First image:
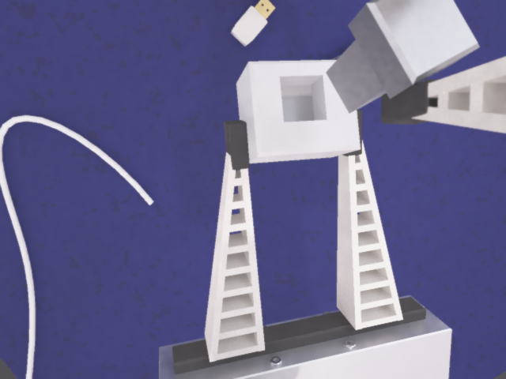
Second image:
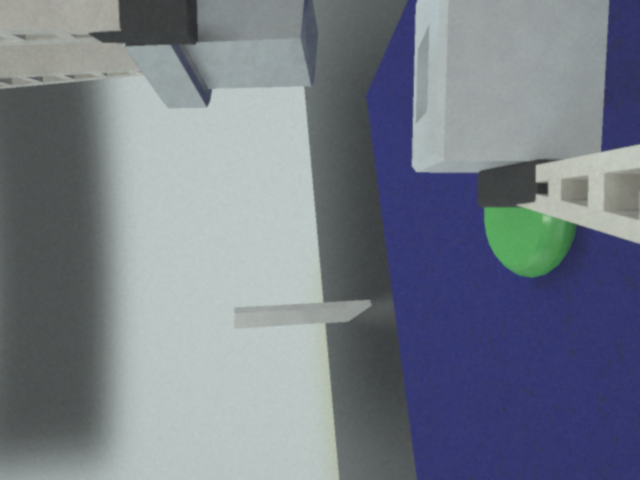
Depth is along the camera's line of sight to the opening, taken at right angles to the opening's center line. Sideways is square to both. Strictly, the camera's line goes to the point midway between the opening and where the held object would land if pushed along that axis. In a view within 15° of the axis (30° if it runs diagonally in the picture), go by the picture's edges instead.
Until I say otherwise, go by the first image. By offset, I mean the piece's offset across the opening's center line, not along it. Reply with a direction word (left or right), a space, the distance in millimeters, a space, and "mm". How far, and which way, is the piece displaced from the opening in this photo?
right 8 mm
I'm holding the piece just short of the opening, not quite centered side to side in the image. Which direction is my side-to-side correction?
Leftward.
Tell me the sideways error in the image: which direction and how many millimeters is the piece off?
Right, 8 mm
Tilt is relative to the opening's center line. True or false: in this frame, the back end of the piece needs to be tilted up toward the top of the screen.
False
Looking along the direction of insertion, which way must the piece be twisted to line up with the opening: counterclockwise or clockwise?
clockwise
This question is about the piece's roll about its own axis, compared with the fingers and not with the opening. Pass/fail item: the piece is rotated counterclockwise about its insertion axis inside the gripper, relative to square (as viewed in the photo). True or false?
True
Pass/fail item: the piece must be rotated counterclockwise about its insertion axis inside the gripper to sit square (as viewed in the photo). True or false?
False
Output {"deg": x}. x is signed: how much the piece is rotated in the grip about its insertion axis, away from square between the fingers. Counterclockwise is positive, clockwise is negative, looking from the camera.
{"deg": 28}
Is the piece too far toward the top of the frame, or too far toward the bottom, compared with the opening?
Too far toward the bottom
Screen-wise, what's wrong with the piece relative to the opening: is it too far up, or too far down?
It's too far down on the screen.
